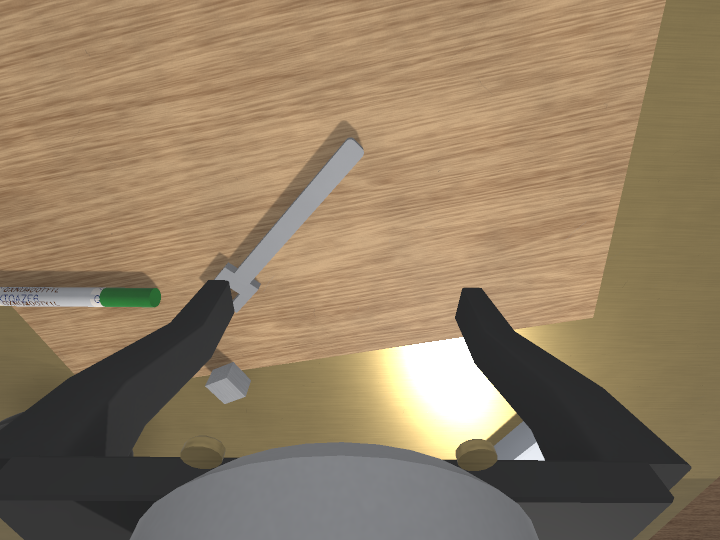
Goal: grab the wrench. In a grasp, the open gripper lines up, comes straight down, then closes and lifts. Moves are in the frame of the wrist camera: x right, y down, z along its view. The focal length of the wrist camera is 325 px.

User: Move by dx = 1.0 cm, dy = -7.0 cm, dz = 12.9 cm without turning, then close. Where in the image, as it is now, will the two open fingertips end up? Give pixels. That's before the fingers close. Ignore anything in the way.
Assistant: (317, 184) and (418, 188)

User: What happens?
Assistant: A finger hits the wrench on the way in.

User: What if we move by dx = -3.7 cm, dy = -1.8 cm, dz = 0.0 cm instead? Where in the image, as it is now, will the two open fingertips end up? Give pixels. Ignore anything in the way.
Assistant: (114, 241) and (343, 249)

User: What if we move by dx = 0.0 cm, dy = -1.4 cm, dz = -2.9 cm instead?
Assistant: (180, 247) and (496, 258)

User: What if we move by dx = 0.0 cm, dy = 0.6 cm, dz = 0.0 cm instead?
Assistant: (232, 317) and (458, 323)

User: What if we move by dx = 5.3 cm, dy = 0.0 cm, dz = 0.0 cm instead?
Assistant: (401, 297) and (623, 303)

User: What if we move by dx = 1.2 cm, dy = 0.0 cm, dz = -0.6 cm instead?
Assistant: (265, 299) and (505, 305)

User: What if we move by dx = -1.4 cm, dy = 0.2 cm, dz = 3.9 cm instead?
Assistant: (234, 294) and (399, 298)

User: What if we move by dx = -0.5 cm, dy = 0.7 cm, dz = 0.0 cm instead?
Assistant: (216, 320) and (443, 326)
